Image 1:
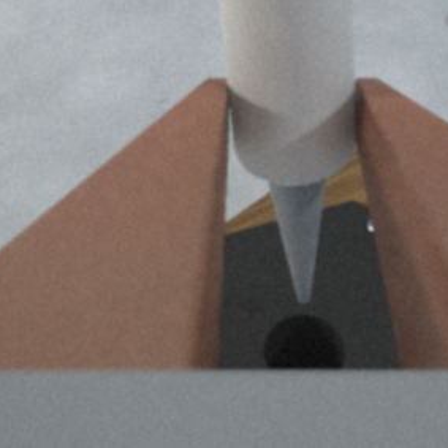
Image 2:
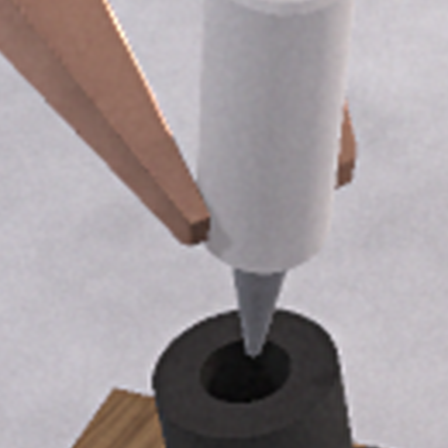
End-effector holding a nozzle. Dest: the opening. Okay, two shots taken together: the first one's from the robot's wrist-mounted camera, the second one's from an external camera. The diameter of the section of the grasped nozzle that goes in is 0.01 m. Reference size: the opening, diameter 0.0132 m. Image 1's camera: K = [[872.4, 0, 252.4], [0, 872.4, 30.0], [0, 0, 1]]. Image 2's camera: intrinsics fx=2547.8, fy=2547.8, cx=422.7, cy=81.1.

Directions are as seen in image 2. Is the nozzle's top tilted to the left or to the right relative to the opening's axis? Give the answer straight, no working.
right

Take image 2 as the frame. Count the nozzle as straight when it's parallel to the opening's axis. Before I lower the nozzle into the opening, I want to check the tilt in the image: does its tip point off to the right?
No

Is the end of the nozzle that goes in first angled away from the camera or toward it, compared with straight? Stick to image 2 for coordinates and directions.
away

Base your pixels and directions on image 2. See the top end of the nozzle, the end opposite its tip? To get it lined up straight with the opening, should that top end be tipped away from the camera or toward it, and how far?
Away from the camera, 14 degrees.

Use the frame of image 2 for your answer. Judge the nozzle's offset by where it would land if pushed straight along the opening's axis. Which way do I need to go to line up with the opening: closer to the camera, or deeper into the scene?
Deeper into the scene.

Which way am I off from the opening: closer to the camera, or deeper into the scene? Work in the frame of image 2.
Closer to the camera.
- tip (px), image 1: [303, 298]
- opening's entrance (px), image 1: [304, 352]
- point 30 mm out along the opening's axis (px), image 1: [312, 249]
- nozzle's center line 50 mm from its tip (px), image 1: [287, 20]
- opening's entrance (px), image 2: [245, 370]
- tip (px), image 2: [253, 349]
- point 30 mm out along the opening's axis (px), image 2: [213, 207]
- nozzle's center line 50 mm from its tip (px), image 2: [270, 116]
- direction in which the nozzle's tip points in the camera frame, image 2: [-0.09, 0.65, 0.75]
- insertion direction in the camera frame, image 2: [0.10, 0.80, 0.60]
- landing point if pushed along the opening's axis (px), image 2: [261, 391]
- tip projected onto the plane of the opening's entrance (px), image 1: [301, 322]
